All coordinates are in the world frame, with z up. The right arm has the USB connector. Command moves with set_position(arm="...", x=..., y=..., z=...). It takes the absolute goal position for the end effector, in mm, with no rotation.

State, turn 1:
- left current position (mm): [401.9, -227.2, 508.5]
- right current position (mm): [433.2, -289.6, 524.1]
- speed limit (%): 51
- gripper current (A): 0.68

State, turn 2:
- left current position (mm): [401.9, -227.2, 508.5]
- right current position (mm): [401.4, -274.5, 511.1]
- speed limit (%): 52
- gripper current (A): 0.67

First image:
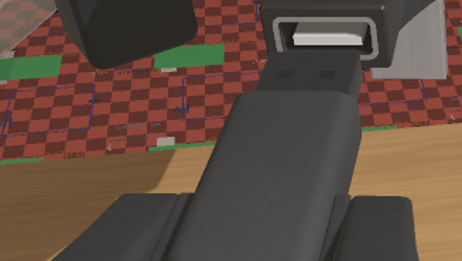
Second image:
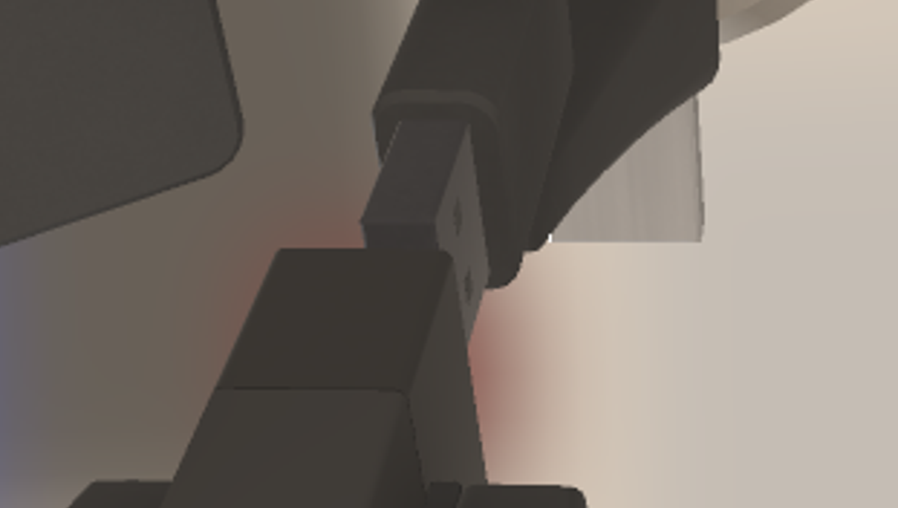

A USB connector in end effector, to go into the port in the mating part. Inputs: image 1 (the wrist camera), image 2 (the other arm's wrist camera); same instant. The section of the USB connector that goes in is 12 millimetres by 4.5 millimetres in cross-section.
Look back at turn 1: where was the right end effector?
[433.2, -289.6, 524.1]
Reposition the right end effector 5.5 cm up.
set_position(arm="right", x=401.4, y=-274.5, z=566.1)
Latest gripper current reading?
0.67 A
